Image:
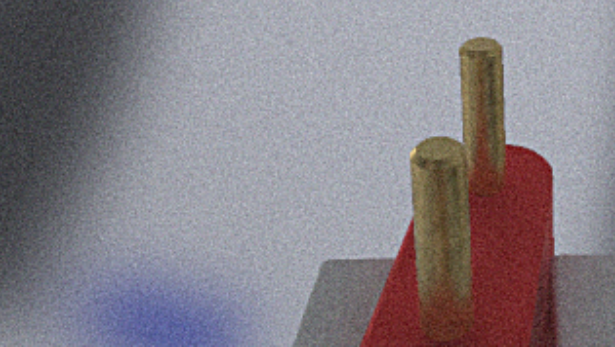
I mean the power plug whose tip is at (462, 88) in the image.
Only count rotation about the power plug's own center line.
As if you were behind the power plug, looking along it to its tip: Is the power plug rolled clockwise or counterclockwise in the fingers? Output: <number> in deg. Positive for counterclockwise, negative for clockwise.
8

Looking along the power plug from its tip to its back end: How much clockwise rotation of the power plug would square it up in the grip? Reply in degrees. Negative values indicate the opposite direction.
-8

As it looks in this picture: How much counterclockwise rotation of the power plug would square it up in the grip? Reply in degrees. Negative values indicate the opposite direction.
8
